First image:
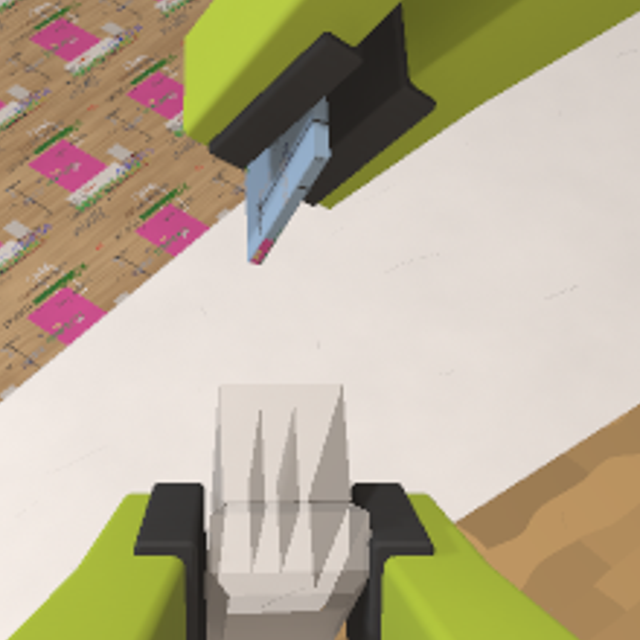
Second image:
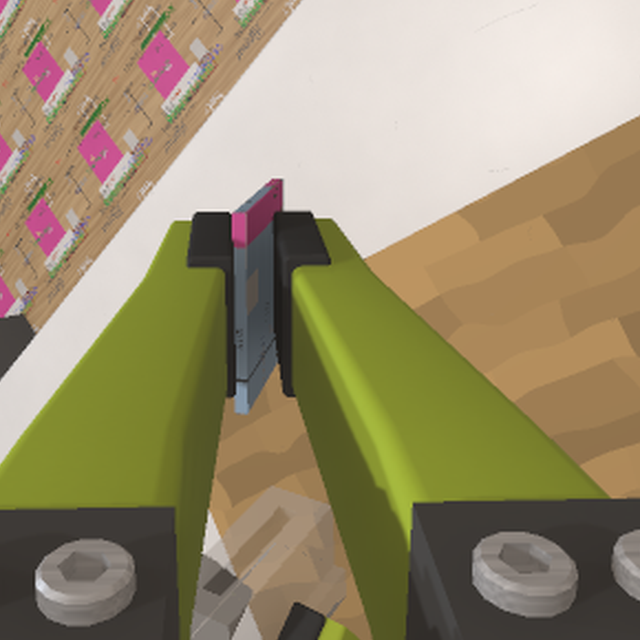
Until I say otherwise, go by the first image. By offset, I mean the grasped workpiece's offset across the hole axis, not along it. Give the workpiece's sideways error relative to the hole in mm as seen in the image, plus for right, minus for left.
+3.8 mm
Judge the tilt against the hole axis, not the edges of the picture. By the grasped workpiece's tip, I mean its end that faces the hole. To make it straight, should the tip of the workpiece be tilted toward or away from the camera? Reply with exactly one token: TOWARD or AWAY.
AWAY
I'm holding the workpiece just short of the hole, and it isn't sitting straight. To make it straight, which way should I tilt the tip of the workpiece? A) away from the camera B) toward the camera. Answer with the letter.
A
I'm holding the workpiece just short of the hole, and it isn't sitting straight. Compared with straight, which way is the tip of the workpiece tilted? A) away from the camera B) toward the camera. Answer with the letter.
B
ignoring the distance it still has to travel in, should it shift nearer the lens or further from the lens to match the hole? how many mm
nearer the lens, 1.3 mm
